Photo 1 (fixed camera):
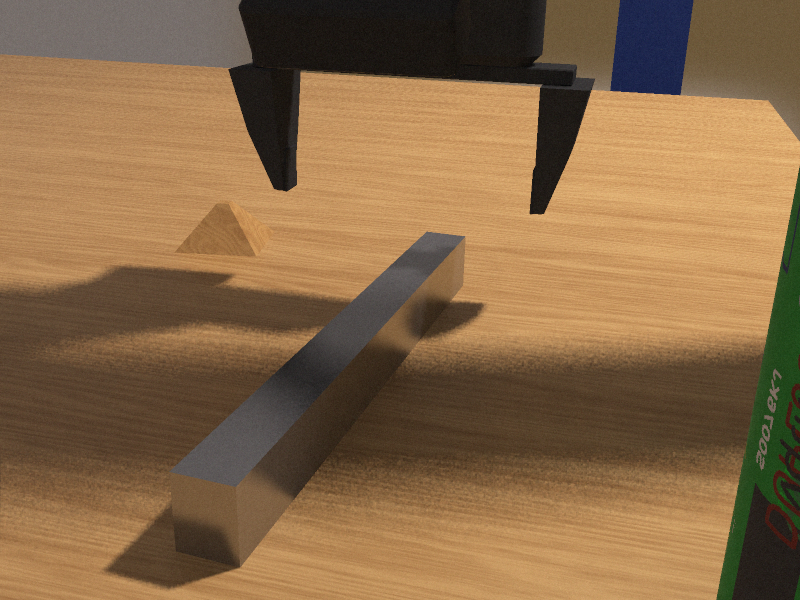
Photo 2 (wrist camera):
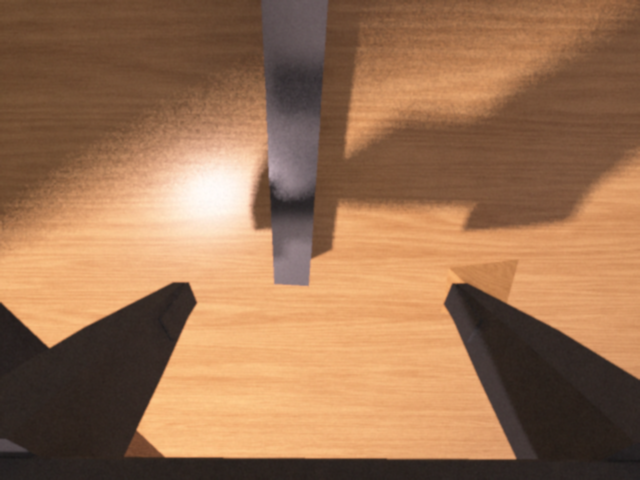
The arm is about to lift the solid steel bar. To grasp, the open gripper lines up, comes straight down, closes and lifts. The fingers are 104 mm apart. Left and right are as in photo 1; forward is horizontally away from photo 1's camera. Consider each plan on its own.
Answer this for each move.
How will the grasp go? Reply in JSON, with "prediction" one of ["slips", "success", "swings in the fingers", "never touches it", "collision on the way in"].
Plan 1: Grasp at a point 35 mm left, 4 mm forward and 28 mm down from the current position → {"prediction": "collision on the way in"}
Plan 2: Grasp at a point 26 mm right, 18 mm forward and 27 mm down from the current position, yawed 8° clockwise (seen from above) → {"prediction": "never touches it"}
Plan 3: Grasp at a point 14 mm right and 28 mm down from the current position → {"prediction": "swings in the fingers"}
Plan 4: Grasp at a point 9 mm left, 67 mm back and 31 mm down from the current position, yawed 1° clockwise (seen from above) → {"prediction": "success"}
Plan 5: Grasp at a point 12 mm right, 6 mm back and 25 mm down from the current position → {"prediction": "swings in the fingers"}
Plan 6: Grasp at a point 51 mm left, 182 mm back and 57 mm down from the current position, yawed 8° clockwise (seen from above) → {"prediction": "collision on the way in"}
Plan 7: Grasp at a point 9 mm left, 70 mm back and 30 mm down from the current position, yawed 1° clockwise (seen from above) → {"prediction": "success"}
